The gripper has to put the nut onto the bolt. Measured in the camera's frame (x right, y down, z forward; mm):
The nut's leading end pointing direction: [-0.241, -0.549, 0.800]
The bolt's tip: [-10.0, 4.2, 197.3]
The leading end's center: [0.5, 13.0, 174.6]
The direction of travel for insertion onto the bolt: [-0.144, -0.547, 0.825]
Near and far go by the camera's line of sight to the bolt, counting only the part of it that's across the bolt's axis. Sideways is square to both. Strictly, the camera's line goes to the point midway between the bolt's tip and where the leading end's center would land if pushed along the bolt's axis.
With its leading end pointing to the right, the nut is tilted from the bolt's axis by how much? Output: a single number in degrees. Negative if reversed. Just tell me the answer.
-5
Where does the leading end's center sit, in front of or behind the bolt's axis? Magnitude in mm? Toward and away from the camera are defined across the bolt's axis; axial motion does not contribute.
In front, 4 mm
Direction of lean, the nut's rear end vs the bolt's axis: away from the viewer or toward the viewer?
Away
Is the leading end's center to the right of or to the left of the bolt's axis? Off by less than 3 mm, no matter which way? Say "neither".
Right
